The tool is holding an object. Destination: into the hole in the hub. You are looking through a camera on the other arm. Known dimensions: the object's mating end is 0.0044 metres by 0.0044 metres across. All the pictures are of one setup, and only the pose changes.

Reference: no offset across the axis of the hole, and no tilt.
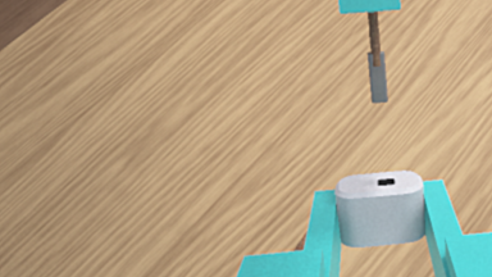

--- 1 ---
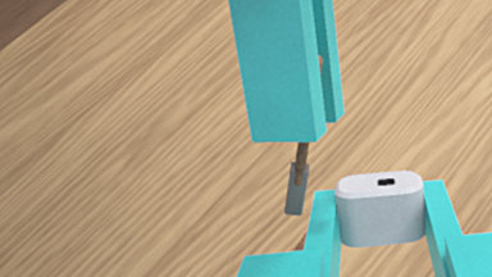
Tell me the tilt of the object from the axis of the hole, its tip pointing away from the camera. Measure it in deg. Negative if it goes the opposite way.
12.8

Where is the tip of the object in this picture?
(293, 209)

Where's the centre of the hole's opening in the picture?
(386, 182)

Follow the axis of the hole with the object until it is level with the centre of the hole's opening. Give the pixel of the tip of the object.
(293, 213)

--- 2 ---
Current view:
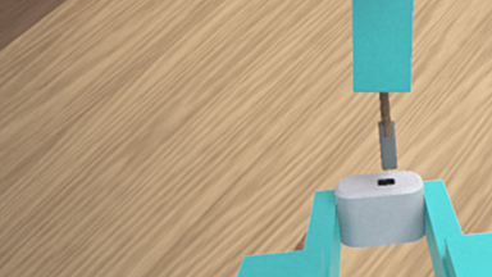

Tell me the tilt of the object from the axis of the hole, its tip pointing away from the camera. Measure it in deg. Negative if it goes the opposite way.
-0.3

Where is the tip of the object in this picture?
(389, 167)

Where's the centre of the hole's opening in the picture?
(386, 182)

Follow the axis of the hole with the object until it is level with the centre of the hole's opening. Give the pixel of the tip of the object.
(390, 181)

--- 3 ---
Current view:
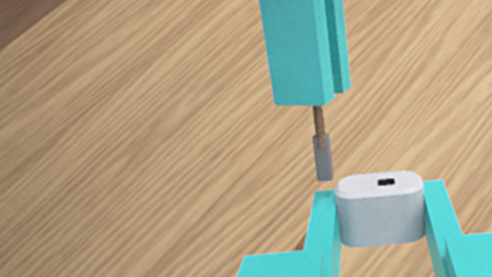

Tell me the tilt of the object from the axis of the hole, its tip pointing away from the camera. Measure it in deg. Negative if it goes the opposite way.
-4.2

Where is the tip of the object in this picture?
(325, 178)

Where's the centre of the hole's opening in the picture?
(386, 182)

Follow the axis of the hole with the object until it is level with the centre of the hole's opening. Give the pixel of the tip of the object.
(326, 182)

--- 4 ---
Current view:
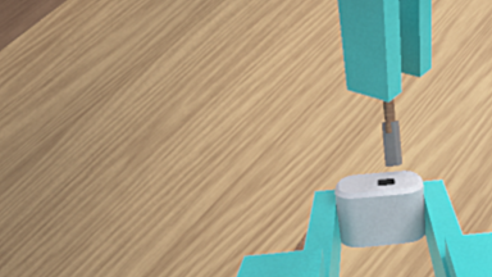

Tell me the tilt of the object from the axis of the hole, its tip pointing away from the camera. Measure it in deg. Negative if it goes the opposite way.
-12.5

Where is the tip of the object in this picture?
(393, 165)

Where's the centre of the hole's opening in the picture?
(386, 182)

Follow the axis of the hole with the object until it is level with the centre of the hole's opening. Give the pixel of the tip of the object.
(394, 171)

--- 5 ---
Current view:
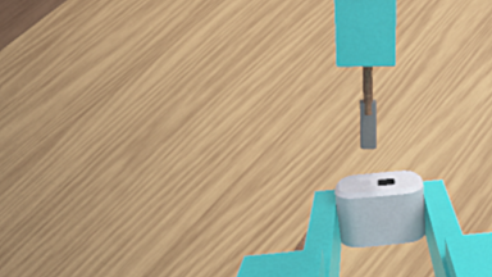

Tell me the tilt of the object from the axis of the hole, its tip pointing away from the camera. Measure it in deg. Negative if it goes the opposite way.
0.5

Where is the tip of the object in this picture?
(368, 146)

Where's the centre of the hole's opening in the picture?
(386, 182)

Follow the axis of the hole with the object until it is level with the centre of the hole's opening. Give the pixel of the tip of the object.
(371, 183)

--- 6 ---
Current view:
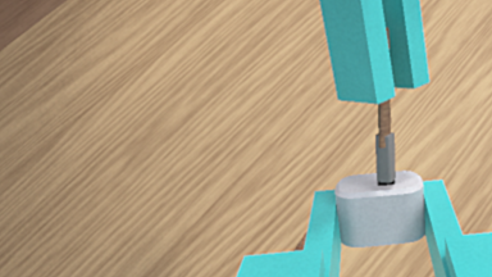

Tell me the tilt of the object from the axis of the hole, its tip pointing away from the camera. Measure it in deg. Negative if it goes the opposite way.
-3.9

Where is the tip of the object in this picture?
(386, 179)

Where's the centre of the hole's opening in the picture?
(386, 182)

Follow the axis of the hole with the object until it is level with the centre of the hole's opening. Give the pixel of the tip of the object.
(386, 186)

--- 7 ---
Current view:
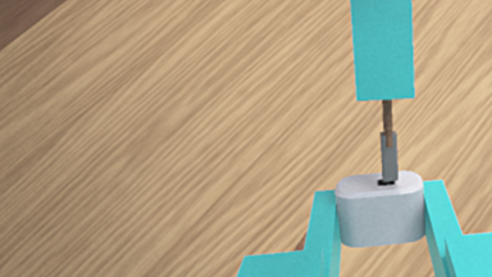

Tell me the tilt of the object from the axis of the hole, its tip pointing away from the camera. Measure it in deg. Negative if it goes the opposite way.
-2.8

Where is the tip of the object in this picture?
(390, 178)

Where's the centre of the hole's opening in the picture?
(386, 182)

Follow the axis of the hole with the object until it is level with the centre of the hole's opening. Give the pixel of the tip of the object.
(390, 185)
